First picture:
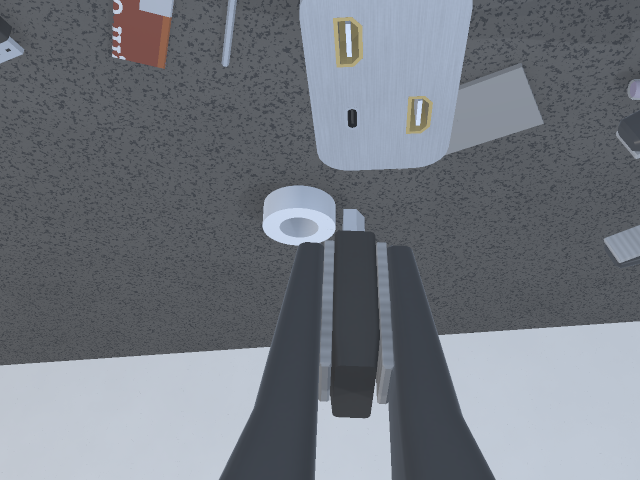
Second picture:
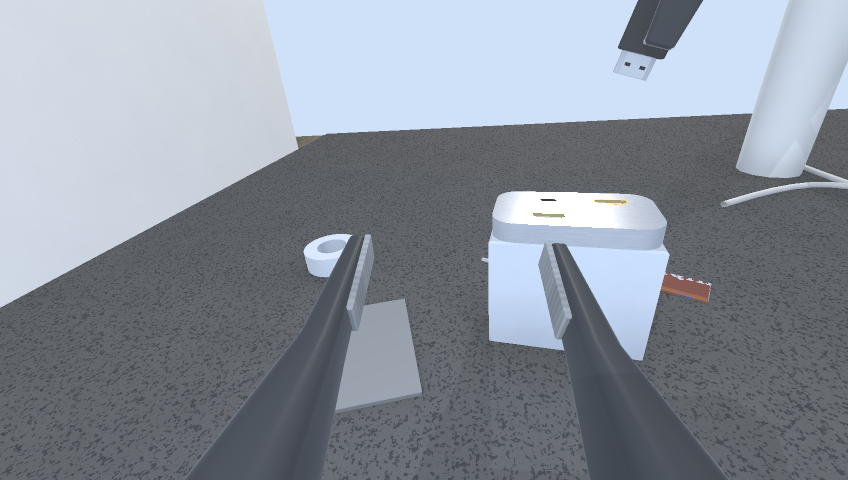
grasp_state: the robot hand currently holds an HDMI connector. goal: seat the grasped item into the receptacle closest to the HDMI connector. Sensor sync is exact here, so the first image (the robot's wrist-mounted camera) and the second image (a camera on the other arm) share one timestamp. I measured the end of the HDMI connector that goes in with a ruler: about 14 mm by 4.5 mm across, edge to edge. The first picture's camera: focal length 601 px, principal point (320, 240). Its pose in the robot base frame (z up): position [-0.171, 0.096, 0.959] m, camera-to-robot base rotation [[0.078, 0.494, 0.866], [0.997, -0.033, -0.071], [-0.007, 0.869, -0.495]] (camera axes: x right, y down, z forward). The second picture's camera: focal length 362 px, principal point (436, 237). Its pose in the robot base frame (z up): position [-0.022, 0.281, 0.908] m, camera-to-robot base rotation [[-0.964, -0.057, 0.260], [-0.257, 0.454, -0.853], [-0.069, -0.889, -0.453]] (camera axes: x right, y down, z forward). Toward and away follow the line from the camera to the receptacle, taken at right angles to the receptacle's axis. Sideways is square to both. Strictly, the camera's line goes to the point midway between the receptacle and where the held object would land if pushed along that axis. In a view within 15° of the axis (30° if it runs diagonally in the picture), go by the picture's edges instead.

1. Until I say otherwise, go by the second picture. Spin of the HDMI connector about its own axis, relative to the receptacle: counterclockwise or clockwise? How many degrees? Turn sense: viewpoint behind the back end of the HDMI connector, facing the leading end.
clockwise, 5.2°
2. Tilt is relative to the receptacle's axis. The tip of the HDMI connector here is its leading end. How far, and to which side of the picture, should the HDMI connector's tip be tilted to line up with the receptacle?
17.0° to the right
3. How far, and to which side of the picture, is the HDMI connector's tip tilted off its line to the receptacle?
17.0° to the left
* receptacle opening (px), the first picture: (348, 43)
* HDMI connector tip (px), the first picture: (352, 232)
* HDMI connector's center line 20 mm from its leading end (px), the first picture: (352, 302)
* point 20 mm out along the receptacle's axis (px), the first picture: (350, 99)
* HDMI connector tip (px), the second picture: (629, 76)
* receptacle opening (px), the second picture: (610, 201)
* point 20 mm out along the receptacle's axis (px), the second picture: (616, 163)
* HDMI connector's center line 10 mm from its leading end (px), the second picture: (641, 51)
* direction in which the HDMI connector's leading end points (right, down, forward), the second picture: [-0.22, 0.83, 0.50]
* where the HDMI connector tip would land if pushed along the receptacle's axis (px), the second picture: (609, 201)
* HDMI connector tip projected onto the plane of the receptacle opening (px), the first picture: (348, 43)
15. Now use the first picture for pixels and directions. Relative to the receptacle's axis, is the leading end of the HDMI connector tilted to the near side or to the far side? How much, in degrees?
far side, 17.4°
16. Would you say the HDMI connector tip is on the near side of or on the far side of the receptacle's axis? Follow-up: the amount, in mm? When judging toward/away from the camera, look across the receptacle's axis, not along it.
far side, 0.2 mm
